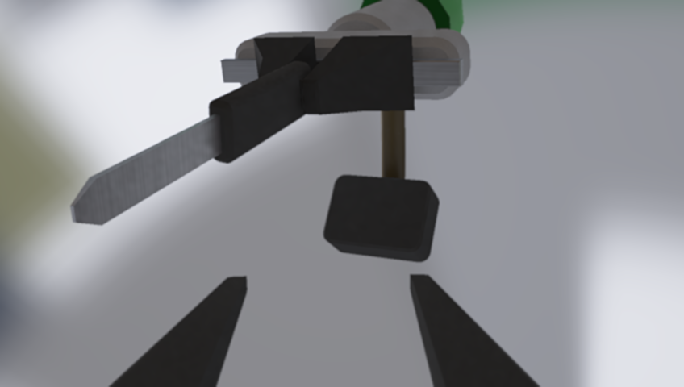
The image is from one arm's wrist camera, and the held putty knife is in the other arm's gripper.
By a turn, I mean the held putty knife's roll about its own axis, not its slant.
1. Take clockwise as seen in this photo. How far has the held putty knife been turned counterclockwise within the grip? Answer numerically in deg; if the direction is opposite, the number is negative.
-7

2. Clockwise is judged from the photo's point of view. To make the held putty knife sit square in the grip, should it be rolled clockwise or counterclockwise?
counterclockwise

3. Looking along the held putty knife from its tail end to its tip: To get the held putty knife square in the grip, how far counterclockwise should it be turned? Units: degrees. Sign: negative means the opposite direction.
-7
